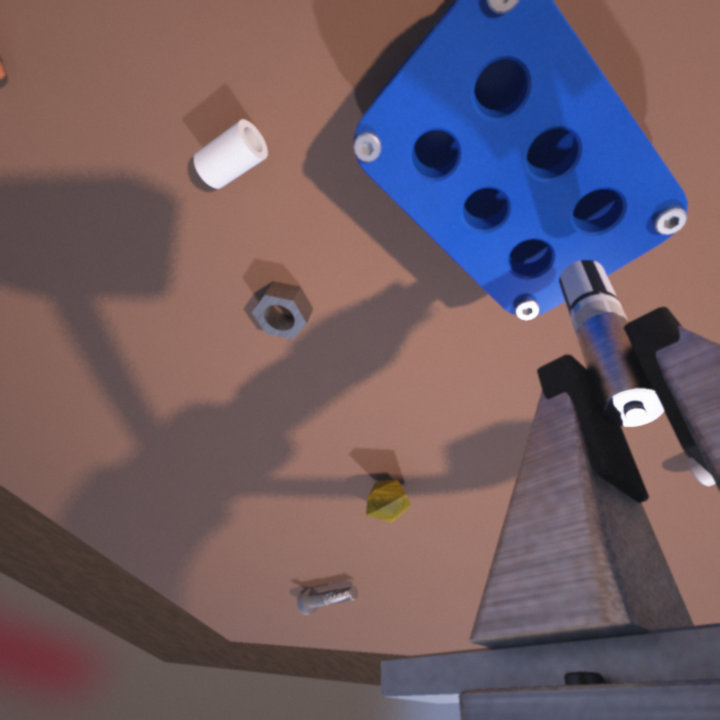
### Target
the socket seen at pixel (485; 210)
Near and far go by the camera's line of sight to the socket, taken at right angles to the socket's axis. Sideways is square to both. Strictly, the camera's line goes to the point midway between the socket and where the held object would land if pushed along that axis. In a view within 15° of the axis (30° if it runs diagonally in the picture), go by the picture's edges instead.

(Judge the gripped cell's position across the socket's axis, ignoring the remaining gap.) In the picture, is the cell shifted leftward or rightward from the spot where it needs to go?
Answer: It's shifted rightward.

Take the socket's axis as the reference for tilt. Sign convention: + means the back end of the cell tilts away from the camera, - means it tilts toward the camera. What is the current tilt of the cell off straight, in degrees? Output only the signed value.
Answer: +2

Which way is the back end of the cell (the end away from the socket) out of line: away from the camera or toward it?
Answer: Away from the camera

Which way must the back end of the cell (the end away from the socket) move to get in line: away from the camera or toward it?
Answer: Toward it

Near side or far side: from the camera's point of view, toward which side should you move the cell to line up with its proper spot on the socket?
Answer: Near side
